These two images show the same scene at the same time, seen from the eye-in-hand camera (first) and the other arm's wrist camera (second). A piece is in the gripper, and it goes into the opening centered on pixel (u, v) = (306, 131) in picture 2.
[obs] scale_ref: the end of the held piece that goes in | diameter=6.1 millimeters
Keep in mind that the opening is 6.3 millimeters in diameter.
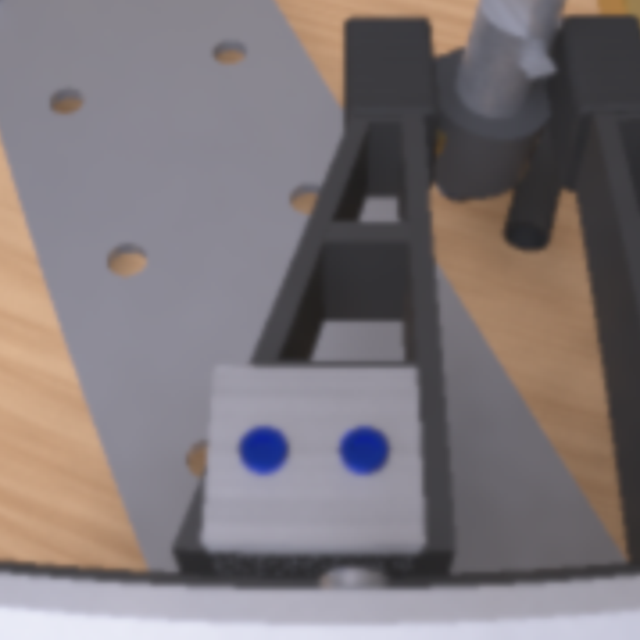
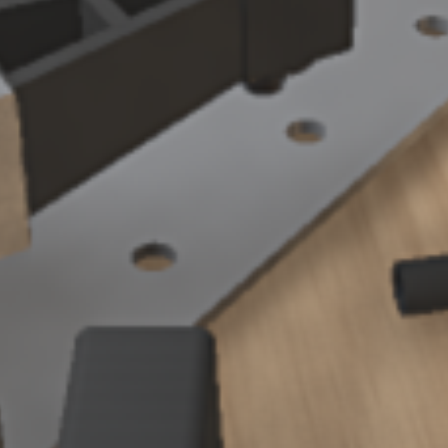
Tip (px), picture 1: (457, 185)
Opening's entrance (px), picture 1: (309, 198)
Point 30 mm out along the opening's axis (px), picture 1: (306, 67)
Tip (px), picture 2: (262, 81)
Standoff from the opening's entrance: 0.027 m
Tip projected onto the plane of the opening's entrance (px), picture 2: (262, 244)
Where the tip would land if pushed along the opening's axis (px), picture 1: (442, 297)
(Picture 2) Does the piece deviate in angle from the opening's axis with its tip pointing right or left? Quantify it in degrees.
Can't tell exactly from this view: probably between 21° left and 7° right. I'd look again from closer, or from another side.
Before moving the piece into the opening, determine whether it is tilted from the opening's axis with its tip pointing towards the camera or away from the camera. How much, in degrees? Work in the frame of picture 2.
Can't tell exactly from this view: probably between 1° towards and 27° away. A closer look or another angle would help.
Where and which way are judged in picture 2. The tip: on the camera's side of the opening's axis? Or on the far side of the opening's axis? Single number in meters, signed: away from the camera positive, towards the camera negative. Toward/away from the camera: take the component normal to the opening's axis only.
-0.027
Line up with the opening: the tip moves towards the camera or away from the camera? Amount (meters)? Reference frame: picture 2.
Away, 0.027 m
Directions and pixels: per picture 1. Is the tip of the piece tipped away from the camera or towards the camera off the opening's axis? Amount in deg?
Away, 1°
